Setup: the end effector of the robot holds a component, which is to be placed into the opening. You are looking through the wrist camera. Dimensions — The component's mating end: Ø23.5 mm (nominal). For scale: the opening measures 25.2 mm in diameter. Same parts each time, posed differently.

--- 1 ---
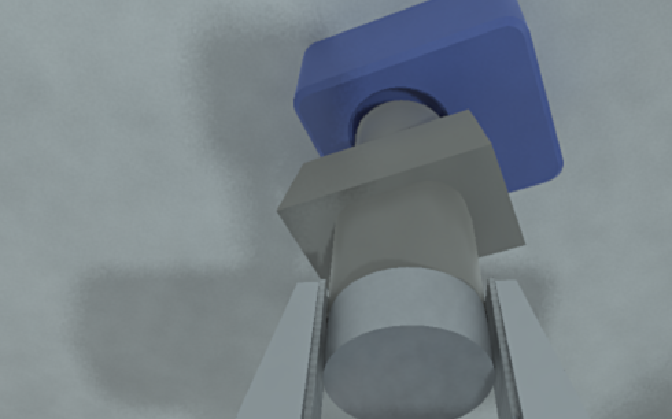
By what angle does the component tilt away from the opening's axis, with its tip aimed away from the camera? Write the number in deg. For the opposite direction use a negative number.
+0.4
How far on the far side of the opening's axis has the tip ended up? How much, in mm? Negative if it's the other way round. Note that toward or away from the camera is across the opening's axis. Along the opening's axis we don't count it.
0.0
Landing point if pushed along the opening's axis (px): [401, 133]

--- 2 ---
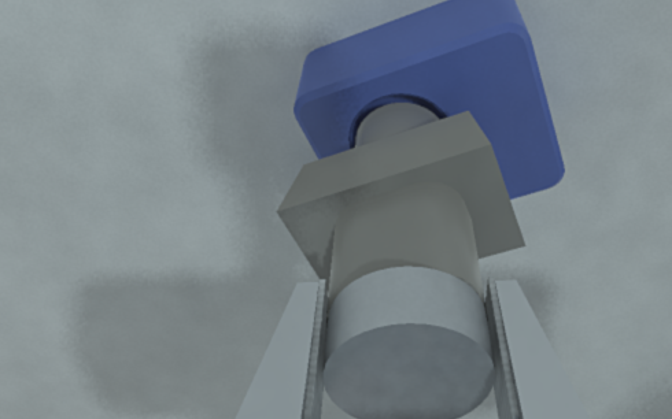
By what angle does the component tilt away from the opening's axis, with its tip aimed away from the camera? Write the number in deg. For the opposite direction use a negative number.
+0.4
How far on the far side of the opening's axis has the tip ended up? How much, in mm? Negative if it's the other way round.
-0.3
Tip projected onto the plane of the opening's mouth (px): [401, 138]

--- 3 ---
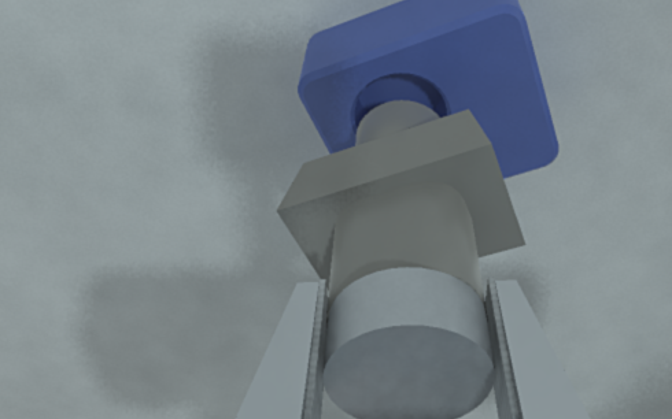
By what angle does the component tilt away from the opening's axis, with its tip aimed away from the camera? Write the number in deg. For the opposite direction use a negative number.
0.0
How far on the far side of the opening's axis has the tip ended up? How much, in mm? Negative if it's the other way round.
0.0
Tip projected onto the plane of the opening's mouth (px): [400, 118]

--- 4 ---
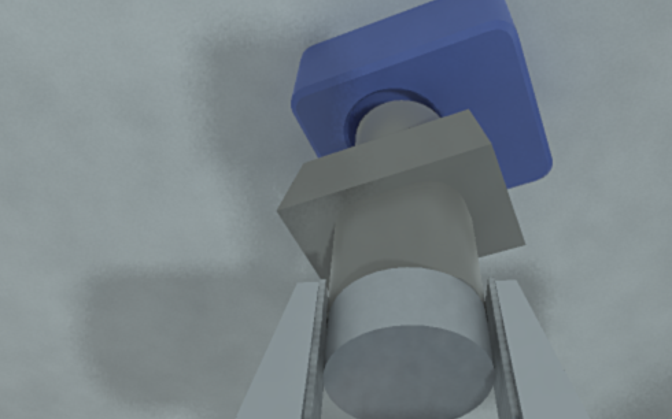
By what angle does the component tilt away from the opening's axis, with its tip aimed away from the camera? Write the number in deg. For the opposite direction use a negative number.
0.0
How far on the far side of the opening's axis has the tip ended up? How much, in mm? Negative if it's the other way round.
-2.9
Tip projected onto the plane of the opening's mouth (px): [400, 123]

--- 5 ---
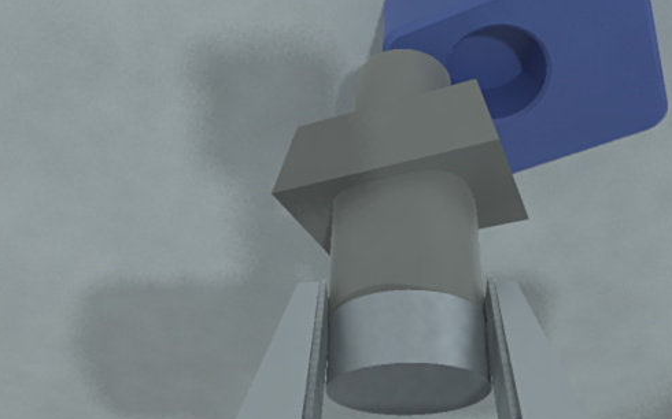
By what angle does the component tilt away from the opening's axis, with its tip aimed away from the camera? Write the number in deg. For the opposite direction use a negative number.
-16.4
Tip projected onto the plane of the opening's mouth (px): [401, 77]

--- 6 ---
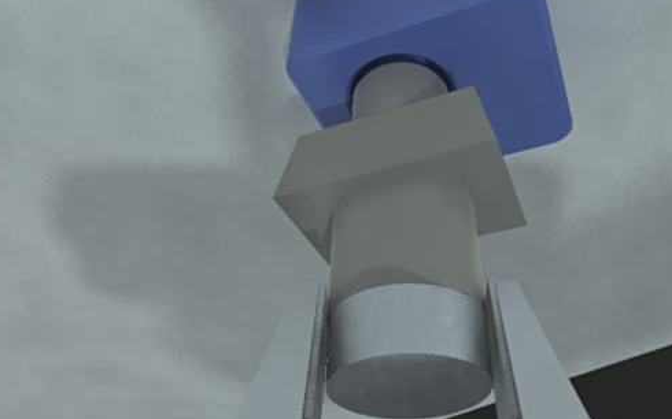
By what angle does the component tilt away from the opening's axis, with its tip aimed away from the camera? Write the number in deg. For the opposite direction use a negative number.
0.0
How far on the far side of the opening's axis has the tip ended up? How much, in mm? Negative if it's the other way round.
0.0
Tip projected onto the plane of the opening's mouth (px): [400, 98]

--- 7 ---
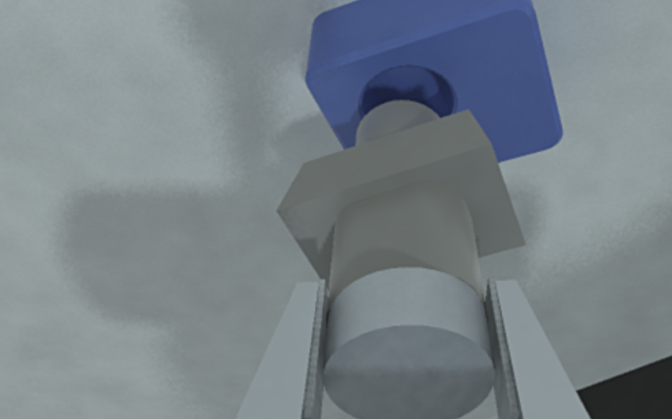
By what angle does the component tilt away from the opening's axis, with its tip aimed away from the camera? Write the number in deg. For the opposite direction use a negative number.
+8.5
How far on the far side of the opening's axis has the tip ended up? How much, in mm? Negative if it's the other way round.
-0.2
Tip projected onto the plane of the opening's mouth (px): [400, 106]
